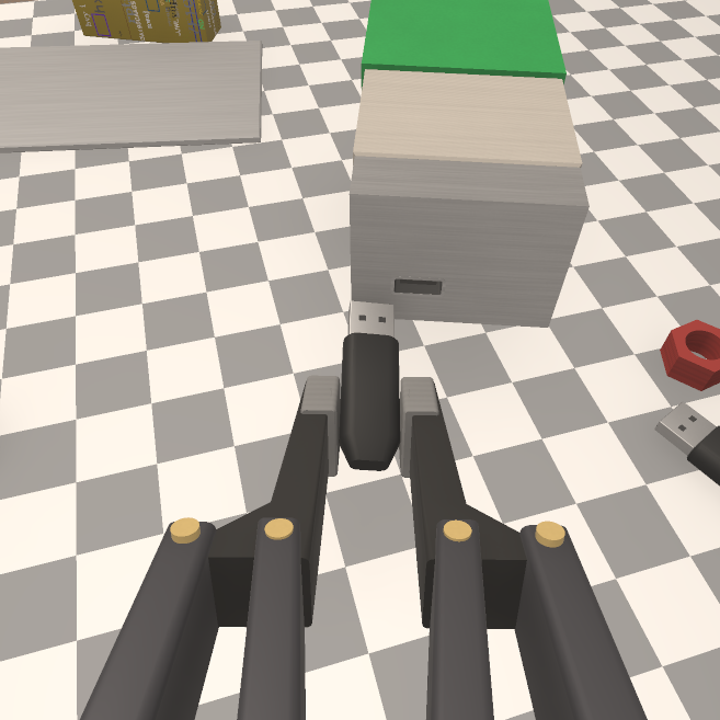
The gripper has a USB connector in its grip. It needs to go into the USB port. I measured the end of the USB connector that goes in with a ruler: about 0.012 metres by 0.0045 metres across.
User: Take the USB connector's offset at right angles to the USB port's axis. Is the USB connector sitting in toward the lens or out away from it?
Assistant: out

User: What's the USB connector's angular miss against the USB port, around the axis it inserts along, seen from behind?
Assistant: 7.1 degrees clockwise

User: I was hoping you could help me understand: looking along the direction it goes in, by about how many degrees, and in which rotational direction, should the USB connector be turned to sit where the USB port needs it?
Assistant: 7.1° counterclockwise

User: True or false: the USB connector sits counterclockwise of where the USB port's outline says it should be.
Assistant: False.

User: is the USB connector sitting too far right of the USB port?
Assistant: no

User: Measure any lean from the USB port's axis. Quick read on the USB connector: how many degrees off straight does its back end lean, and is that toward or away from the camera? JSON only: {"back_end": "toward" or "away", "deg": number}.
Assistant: {"back_end": "away", "deg": 5.1}

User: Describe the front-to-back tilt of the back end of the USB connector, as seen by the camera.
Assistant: Leaning away from the camera

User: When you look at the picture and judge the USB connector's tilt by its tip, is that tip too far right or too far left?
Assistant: The tip is too far left.

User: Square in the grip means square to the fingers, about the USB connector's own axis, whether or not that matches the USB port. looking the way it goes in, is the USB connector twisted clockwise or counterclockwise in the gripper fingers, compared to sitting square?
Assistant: clockwise

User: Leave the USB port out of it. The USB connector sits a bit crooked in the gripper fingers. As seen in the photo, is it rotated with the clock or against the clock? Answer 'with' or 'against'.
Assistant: with
